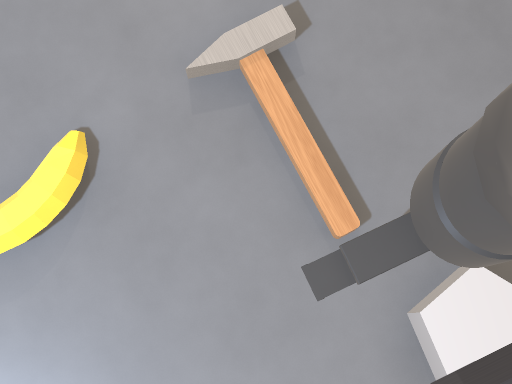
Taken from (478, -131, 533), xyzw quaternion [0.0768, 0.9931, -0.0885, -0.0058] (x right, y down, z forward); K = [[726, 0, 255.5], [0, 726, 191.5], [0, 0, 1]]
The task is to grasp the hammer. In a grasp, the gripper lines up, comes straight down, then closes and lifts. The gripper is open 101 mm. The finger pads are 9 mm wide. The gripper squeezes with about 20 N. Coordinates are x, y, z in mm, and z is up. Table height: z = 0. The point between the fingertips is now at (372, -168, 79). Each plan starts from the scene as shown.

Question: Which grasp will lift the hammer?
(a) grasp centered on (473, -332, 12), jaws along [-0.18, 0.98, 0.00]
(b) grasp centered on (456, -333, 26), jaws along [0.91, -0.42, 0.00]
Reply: (a)

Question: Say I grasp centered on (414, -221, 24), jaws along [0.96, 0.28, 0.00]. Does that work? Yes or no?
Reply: No

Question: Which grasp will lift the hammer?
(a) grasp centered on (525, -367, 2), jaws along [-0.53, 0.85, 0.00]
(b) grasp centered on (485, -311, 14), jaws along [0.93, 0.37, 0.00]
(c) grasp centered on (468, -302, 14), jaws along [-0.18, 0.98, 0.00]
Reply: (c)

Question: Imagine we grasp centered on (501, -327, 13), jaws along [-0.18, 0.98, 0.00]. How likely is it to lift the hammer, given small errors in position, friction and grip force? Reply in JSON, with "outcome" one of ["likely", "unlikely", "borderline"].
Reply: {"outcome": "borderline"}

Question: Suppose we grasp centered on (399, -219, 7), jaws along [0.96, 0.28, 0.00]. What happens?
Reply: It swings in the fingers, since they grip too far from its center of mass.

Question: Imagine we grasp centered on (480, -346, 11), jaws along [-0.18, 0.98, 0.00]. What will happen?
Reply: It's held firmly, and lifts cleanly.

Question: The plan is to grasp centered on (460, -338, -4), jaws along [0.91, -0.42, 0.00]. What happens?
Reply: A finger hits the table on the way in.
